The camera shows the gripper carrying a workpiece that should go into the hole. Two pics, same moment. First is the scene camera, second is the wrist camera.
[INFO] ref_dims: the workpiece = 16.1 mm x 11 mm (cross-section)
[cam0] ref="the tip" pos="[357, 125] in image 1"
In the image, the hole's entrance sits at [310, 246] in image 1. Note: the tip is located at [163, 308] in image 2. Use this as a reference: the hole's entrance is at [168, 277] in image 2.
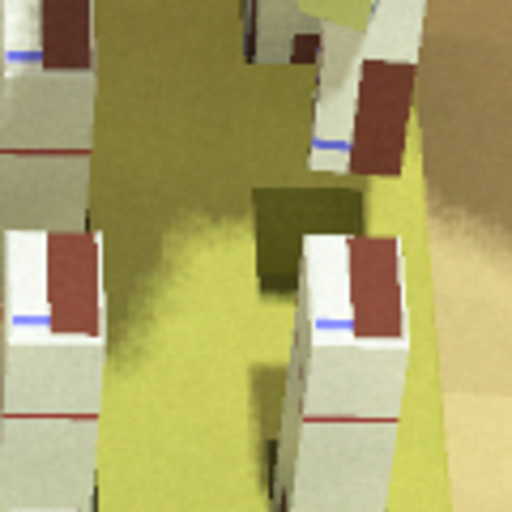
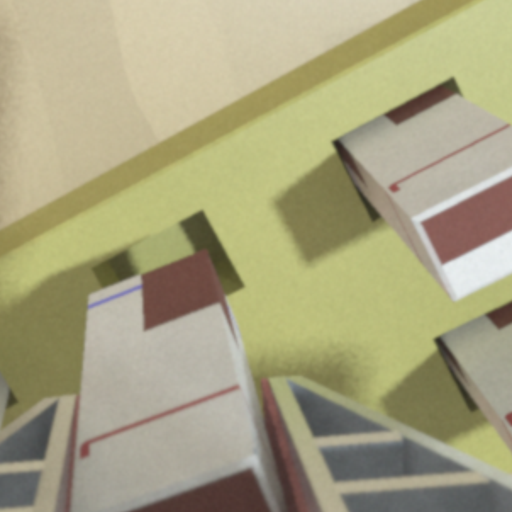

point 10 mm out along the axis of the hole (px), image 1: [317, 195]
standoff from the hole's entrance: 23.5 mm
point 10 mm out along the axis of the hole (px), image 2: [170, 299]
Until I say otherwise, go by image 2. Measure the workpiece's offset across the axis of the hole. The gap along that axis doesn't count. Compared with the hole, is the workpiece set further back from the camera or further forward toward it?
Further forward
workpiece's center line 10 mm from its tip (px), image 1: [364, 71]
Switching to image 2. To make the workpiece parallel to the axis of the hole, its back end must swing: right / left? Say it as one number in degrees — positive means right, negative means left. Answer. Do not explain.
0
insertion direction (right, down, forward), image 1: [-0.03, 0.66, 0.75]
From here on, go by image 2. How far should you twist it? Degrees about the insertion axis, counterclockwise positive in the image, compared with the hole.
+6
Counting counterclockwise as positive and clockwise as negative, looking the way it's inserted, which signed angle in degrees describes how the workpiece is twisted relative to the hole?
-6°
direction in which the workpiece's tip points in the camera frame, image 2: [0.07, -0.29, 0.95]
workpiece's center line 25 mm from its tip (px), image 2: [170, 384]
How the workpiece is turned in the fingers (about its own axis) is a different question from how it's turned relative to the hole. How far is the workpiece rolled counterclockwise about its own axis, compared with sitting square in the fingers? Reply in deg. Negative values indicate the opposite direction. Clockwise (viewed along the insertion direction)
+17
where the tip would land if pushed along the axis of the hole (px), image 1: [341, 249]
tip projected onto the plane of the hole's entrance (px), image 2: [157, 255]
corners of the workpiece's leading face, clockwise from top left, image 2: [95, 295], [203, 253], [231, 320], [124, 361]
